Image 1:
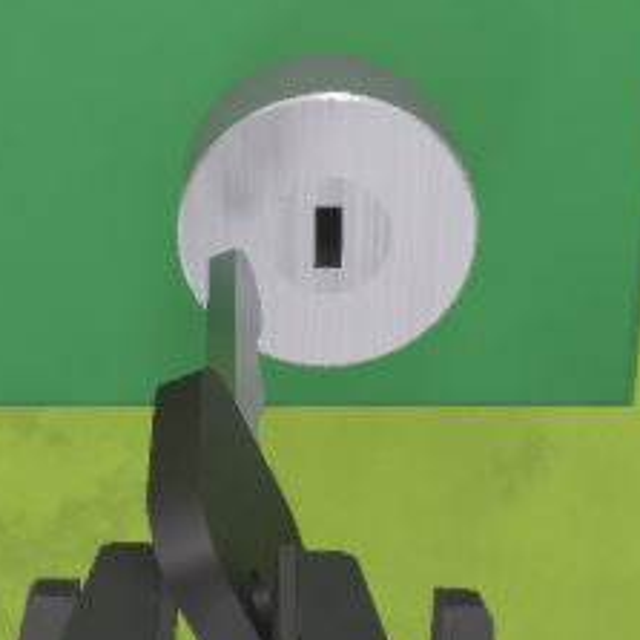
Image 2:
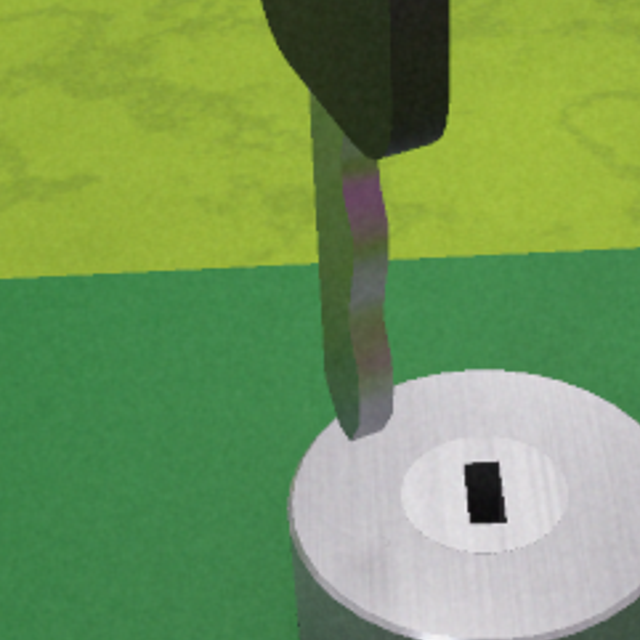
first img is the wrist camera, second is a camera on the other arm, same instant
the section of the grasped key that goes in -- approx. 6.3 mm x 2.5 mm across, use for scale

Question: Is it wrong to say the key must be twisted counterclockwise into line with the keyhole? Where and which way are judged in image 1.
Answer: Yes
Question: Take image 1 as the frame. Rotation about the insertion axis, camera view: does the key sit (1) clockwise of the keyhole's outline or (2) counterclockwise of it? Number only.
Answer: 2
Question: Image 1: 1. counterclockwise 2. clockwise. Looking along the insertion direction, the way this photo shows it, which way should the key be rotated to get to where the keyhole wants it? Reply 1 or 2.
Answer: 2
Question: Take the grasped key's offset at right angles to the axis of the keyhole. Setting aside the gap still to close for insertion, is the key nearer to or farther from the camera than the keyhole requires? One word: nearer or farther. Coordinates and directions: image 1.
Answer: nearer
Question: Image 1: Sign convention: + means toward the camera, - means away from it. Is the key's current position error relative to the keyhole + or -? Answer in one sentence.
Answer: The error is +.
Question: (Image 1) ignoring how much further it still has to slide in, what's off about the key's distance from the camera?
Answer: it's too close
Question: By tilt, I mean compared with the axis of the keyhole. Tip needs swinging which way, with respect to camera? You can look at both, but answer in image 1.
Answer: Away from the camera.
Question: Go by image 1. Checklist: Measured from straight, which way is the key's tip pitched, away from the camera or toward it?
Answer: The tip is pitched 3° toward the camera.
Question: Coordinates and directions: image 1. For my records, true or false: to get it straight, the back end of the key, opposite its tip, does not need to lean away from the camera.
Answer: True
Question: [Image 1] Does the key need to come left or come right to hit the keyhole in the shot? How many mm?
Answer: Right, 8.8 mm
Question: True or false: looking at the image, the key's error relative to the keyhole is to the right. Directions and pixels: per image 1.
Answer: False
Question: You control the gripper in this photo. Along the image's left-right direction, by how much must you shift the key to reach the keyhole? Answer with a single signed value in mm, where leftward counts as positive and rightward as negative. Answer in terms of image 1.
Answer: -8.8 mm
